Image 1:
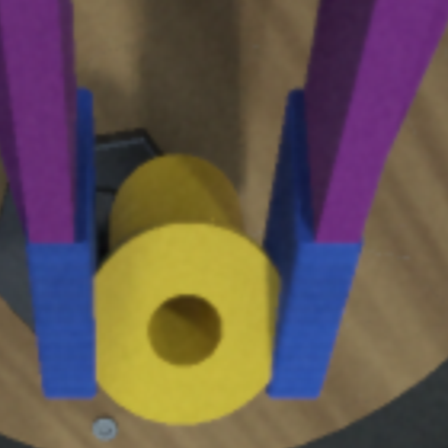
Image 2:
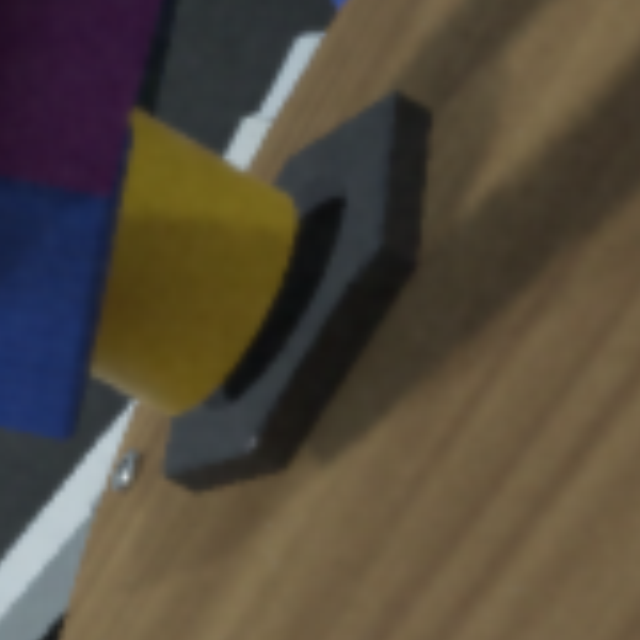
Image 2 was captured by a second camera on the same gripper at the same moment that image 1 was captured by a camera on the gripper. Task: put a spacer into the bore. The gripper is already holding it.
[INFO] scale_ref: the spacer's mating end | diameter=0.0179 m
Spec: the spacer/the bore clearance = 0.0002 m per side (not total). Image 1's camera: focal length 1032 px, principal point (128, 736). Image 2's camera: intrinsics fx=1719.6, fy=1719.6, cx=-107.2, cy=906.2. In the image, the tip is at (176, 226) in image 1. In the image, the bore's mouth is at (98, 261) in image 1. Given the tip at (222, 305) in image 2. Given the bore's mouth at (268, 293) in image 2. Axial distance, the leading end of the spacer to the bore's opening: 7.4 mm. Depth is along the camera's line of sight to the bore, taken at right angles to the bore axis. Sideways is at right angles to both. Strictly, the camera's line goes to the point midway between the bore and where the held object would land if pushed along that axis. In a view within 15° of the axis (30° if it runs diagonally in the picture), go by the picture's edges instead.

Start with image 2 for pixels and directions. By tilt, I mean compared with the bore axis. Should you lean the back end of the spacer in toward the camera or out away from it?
away
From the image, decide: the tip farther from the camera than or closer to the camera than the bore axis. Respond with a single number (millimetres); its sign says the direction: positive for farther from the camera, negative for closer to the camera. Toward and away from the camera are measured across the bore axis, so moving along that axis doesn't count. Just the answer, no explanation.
-13.7
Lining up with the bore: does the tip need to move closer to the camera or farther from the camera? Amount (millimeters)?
farther, 13.7 mm
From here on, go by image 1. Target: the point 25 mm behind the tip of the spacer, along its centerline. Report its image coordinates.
(183, 312)
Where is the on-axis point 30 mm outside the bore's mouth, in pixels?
(89, 373)
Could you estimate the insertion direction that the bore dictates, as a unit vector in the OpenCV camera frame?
[0.02, -0.77, 0.64]
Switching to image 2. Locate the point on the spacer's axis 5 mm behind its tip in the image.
(168, 275)
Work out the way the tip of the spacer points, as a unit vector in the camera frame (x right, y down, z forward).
[0.89, 0.34, 0.32]
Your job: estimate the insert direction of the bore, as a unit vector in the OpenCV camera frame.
[0.90, 0.35, 0.27]
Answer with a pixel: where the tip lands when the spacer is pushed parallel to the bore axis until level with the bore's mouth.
(302, 347)
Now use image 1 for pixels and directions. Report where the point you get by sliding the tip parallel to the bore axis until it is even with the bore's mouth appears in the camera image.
(175, 202)
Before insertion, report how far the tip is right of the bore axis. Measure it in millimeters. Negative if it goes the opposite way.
+10.6
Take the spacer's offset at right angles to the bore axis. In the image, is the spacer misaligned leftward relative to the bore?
No
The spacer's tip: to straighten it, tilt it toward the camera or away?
Toward, by 3°.
